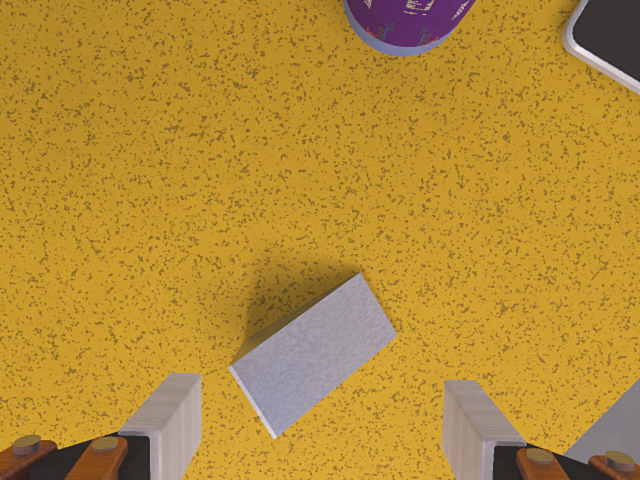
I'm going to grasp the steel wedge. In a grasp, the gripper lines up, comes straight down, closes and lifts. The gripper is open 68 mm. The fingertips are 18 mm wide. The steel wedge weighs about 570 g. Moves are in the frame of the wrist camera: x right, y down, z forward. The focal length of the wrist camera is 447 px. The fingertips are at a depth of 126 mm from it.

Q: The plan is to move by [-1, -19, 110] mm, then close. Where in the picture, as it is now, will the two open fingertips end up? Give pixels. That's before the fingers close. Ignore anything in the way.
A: [255, 294] and [384, 297]

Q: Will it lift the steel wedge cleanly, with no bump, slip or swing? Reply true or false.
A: false
